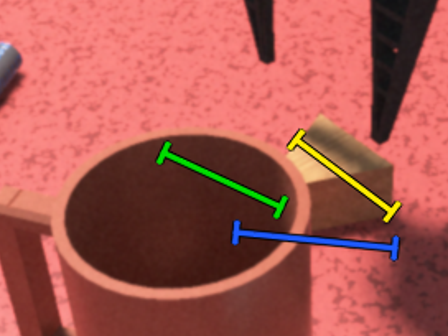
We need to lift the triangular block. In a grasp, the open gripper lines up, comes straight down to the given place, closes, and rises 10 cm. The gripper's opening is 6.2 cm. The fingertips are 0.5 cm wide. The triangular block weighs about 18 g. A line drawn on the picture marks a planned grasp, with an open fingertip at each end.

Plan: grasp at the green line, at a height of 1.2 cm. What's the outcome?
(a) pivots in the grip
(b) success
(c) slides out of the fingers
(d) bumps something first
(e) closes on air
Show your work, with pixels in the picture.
Open fingertips: (163, 152) and (280, 207)
Way in: a finger hits the triangular block at (283, 178).
Answer: d
